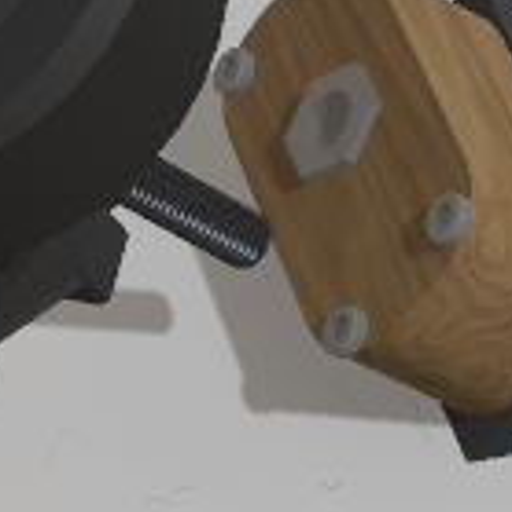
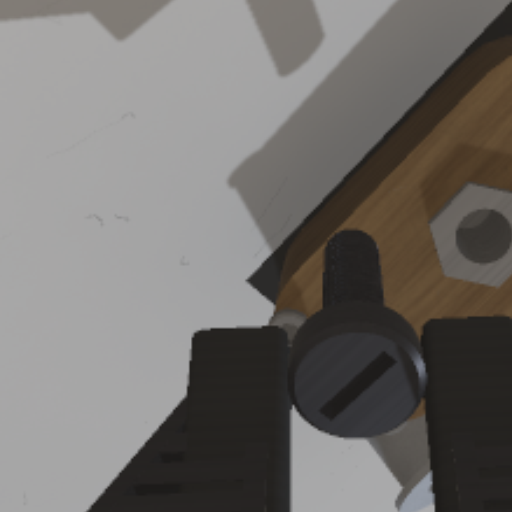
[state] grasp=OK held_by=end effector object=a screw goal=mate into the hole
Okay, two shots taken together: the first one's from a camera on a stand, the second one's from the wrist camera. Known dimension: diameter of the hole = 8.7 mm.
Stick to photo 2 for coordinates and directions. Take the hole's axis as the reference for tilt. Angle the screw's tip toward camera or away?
away

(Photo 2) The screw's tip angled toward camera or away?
toward

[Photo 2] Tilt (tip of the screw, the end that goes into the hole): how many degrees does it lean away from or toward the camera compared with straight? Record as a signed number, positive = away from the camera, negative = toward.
-8°

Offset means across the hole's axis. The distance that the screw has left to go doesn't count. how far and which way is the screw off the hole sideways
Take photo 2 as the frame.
19.3 mm left

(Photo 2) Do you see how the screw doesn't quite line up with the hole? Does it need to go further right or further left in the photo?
It needs to go further right.

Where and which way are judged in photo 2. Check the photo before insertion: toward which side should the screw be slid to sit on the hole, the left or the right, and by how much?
The right, 19.3 mm
